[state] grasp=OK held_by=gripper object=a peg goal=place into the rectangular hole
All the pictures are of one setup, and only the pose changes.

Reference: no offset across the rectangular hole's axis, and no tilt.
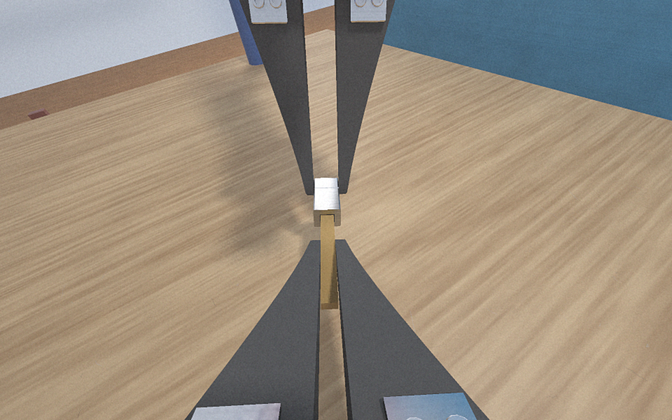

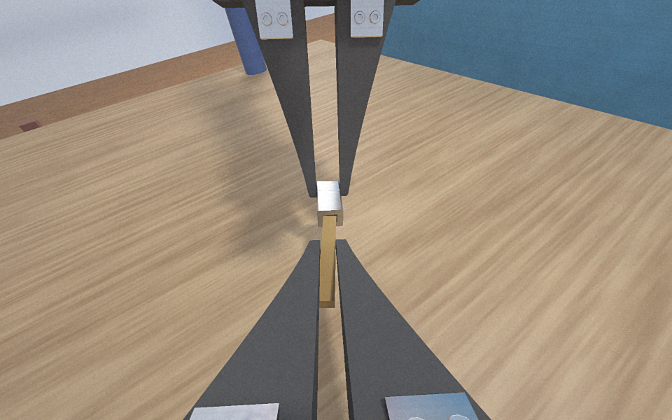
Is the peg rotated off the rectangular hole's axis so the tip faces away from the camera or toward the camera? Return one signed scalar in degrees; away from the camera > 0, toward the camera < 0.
+1
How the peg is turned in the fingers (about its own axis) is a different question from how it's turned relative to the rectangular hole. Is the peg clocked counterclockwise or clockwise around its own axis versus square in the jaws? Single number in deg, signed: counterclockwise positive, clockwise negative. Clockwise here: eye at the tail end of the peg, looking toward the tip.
0
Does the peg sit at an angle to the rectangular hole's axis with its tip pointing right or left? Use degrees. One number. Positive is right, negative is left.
+5
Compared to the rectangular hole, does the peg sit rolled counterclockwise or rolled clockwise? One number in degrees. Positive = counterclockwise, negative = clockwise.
0
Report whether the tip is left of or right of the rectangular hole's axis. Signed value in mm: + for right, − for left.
-0.4
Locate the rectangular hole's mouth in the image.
(330, 218)

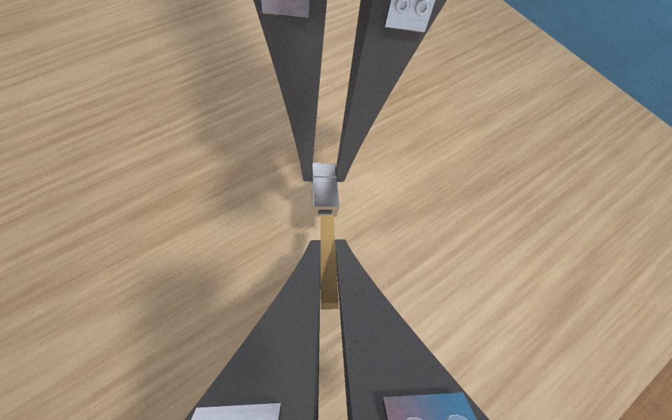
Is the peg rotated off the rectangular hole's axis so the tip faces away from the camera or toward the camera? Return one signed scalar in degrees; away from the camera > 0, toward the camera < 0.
+22
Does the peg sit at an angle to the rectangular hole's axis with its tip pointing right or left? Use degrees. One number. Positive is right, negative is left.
+1
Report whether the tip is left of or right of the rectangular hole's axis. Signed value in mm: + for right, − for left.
+1.1
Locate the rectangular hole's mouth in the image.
(325, 211)

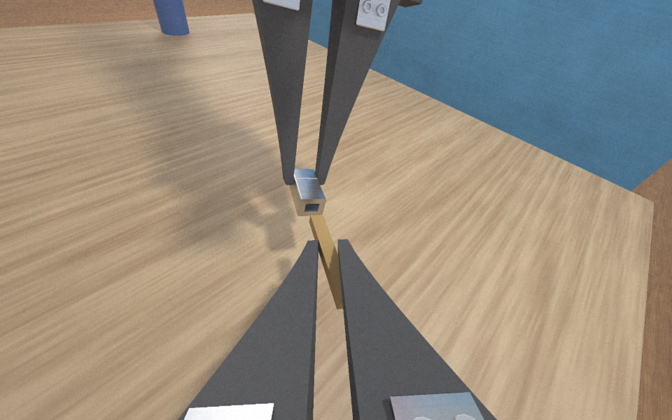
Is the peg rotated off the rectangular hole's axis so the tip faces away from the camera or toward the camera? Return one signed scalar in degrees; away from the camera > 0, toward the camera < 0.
0
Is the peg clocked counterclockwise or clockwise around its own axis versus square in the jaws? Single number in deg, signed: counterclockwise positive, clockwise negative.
-14
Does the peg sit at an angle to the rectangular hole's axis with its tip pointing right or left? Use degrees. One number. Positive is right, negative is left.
0
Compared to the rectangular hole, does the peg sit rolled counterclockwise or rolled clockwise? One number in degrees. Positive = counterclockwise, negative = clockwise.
0
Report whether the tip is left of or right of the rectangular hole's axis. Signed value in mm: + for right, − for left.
+0.2
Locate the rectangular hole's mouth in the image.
(311, 207)

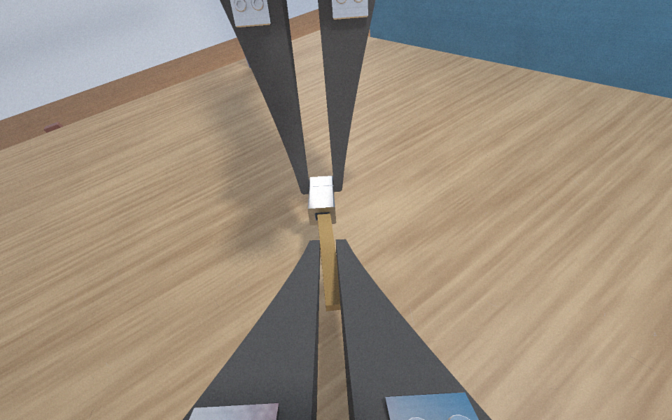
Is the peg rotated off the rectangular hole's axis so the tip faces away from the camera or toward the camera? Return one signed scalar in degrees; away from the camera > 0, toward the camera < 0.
-2
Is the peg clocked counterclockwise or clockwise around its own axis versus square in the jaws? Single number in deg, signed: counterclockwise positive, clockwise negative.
0
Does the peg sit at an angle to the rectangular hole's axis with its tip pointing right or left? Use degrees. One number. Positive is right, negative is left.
-4
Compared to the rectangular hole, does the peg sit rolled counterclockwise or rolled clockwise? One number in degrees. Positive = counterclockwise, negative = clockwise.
-3
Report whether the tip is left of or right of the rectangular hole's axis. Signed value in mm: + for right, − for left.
+1.1
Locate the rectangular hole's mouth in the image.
(322, 216)
